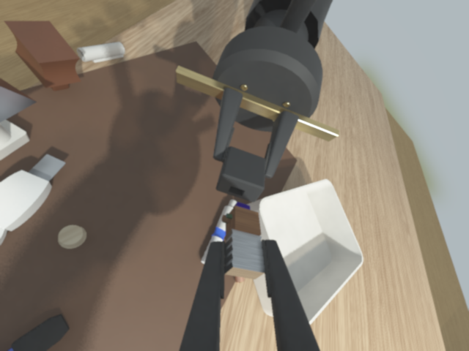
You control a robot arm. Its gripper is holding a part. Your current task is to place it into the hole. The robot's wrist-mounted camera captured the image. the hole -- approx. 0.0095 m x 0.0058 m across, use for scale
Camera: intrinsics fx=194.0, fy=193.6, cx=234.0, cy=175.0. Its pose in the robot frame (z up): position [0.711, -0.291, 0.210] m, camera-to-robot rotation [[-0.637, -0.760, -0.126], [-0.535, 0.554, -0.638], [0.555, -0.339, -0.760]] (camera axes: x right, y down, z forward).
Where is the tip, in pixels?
(241, 206)

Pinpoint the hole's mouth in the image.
(236, 191)

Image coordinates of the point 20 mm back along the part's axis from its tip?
(242, 234)

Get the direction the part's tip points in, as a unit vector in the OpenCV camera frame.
[-0.01, -0.68, 0.73]

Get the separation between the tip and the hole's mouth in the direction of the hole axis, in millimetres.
5.1

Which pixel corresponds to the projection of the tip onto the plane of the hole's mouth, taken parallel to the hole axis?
(242, 199)

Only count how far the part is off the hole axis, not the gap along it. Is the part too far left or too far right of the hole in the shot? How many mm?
Right, 4.5 mm

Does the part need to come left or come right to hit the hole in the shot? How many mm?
Left, 4.5 mm

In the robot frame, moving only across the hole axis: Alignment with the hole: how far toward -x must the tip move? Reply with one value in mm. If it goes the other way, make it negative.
-7.7

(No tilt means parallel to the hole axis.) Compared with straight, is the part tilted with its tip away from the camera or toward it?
It's tilted with its tip away from the camera.

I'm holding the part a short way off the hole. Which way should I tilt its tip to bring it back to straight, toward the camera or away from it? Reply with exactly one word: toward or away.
toward

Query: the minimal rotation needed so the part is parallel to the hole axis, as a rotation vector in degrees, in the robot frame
[-7, -1, -6]

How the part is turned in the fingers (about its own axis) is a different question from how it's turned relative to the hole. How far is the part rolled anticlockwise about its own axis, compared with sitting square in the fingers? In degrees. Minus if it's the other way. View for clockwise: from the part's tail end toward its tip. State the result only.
-28

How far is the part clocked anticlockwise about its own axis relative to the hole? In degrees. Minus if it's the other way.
-7

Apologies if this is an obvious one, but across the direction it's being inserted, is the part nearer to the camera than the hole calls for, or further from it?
further

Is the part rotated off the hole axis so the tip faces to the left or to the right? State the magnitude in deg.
9° left

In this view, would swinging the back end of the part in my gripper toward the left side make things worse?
No

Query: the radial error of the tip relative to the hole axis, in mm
8.9
